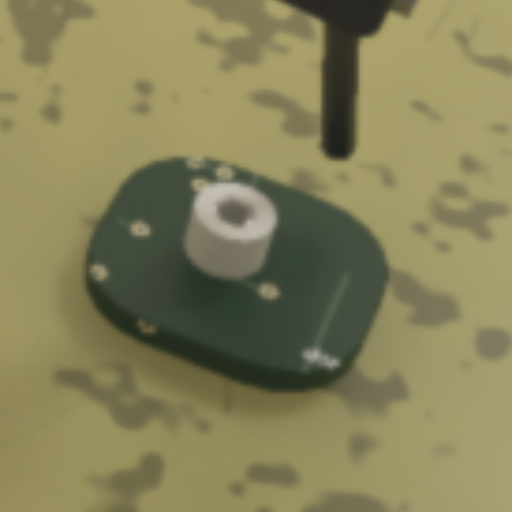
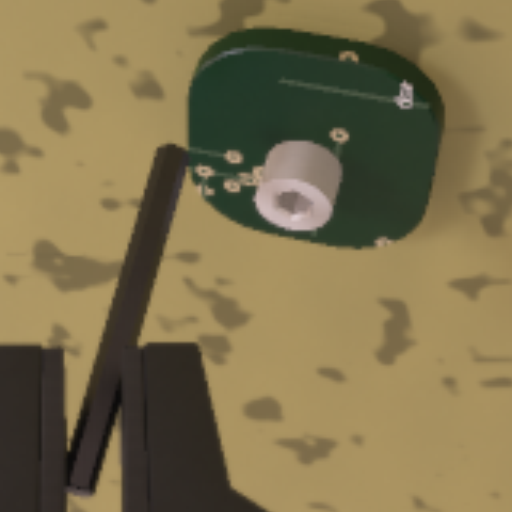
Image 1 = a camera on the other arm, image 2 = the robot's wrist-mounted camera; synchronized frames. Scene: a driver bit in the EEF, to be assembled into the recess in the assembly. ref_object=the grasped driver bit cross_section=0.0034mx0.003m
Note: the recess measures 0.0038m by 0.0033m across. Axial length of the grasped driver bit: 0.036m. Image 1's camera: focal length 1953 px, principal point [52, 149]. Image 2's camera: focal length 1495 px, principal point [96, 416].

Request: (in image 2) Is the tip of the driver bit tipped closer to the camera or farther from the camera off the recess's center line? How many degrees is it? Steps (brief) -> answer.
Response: If it were straight, the driver bit would be seen about 50° from end-on
It's seen about 63° from end-on
Its back end leans 63 - 50 = 13° farther from the camera, so its tip points closer to the camera
So: 13 degrees closer
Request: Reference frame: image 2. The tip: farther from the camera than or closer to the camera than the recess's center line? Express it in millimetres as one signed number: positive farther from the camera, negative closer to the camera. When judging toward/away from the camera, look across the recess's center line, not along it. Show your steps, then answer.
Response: Image 2: tip at [174, 150], recess at [292, 205]
Image 1: tip at [337, 151], recess at [235, 211]
Let g be the gap along the axis, d the offset away from image 2's camera, and s the offset to the right in image 2
s ≈ -12.8 mm
In image 2 it looks -1.9 mm out along the axis: 0.78 g + 0.63 d + 0.03 s = -1.9
In image 1 it looks 8.0 mm across the axis (right is positive): -0.95 d - 0.32 s = 8.0
Solving: g = 1.4 mm, d = -4.1 mm
So: -4.1
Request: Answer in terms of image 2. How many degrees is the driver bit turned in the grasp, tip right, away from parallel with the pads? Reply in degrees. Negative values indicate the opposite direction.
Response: 16
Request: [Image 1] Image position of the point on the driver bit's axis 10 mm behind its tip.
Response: [340, 67]
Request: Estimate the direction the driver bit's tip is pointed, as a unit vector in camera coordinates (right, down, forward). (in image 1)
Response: [0.06, 0.80, 0.60]
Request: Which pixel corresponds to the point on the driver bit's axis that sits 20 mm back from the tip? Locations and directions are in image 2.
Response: [120, 336]
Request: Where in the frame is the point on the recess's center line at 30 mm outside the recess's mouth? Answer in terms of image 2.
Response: [217, 455]
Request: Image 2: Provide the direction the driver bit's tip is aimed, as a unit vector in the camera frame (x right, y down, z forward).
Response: [0.27, -0.92, 0.29]
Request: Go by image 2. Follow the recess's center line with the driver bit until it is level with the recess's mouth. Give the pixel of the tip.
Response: [178, 140]
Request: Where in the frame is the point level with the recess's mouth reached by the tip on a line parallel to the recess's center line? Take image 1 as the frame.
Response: [334, 162]
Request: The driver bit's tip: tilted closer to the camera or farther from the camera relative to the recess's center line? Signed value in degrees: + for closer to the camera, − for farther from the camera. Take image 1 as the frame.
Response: 1
